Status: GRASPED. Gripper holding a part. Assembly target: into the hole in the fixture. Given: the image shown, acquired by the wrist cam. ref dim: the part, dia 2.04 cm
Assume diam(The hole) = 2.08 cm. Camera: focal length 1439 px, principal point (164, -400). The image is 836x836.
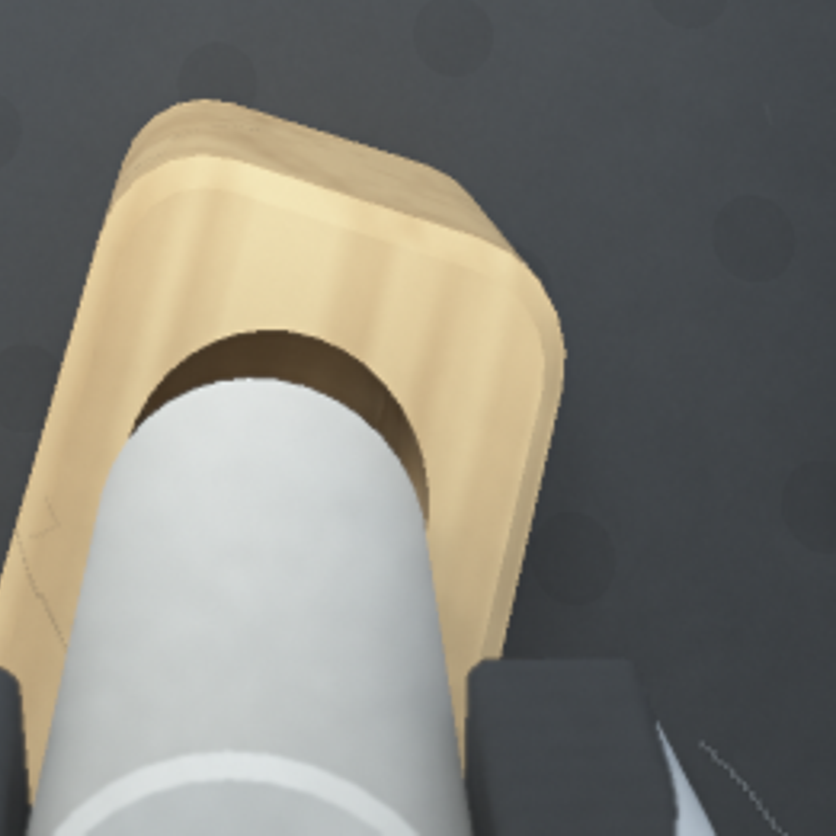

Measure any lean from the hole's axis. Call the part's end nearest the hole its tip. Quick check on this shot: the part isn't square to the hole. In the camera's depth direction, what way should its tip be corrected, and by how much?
Away from the camera, 9°
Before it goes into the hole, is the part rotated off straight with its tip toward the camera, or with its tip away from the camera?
It's rotated with its tip toward the camera.
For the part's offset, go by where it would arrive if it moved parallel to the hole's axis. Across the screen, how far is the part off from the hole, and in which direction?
1.1 mm to the left
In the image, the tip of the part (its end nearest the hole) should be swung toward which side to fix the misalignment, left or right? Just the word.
left
